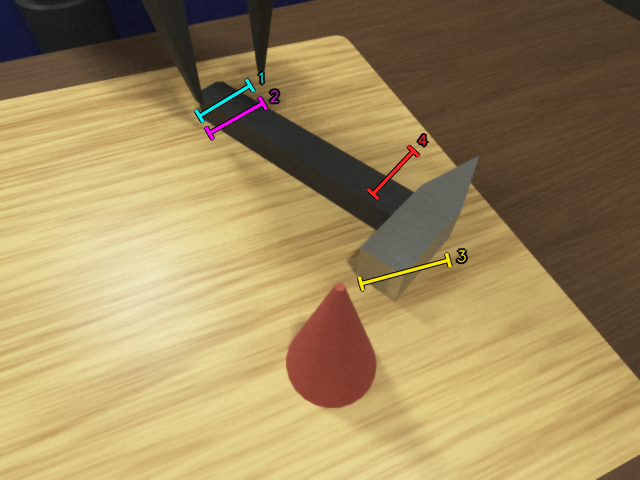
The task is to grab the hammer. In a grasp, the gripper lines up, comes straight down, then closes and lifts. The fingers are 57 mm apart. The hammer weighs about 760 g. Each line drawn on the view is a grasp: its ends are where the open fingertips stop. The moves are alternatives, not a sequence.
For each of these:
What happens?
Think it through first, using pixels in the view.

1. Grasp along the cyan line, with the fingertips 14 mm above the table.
Open fingertips: (199, 116) and (250, 85)
Way in: clear.
The fingers overlap it by 9 mm from their tips.
Width at the pads: 27 mm
Once gripped, the pads press on it head-on.
Weight: about 760 g
Center of mass: (406, 219), 188 mm horizontally from the middle of where it's gripped
That's more twist than the pads can resist.
Answer: It swings in the fingers, since they grip too far from its center of mass.

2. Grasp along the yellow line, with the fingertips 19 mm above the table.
Open fingertips: (361, 283) and (448, 260)
Way in: clear.
The fingers overlap it by 11 mm from their tips.
They meet a corner or a slope.
That's too steep for friction to hold.
Answer: It slips out as the fingers close.
